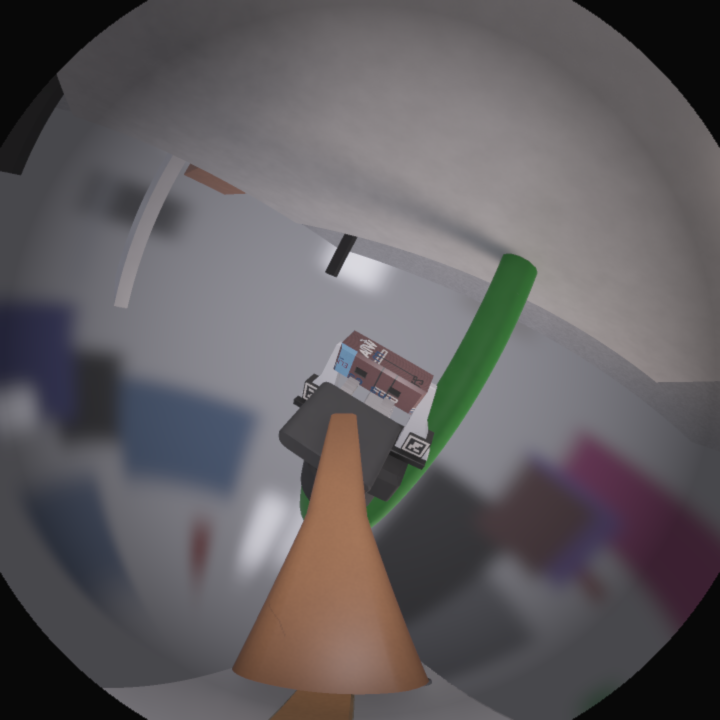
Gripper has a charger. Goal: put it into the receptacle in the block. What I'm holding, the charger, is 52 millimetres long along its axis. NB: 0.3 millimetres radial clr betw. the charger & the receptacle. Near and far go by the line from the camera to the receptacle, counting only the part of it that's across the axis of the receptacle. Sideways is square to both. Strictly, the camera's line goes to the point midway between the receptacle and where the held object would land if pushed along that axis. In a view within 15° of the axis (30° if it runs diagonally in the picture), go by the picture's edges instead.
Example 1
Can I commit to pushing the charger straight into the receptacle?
Yes. It's lined up and straight, so guide it straight in.
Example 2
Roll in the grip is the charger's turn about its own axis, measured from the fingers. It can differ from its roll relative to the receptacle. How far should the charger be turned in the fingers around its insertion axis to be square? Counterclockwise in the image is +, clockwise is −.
18°
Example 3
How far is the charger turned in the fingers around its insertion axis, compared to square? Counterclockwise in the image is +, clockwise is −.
-18°
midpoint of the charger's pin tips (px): (371, 391)
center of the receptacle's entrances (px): (377, 382)
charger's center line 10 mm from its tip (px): (363, 402)
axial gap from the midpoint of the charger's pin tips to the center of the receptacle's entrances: 7.9 mm
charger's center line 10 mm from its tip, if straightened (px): (363, 402)
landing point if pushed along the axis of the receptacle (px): (377, 382)
